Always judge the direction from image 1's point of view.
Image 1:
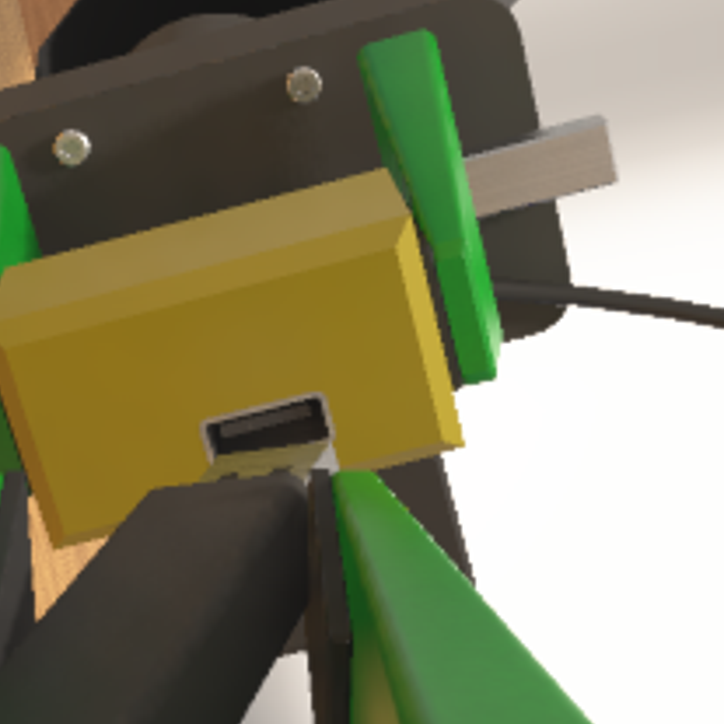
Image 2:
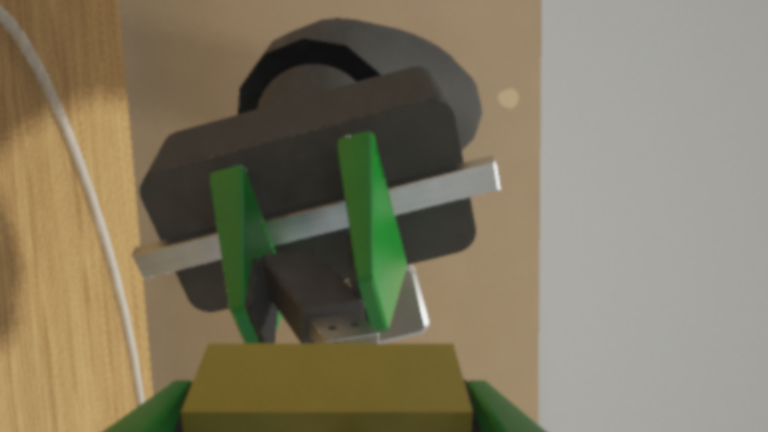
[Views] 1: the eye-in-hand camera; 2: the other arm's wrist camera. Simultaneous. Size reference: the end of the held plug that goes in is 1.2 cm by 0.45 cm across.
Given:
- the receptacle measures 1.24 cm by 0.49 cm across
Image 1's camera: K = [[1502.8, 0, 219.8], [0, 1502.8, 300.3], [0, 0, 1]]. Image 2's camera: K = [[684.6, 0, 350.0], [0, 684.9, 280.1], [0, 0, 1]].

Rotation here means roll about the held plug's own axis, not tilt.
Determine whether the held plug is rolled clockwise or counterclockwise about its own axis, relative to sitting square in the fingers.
counterclockwise

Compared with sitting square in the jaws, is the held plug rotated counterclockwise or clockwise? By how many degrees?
counterclockwise, 17°
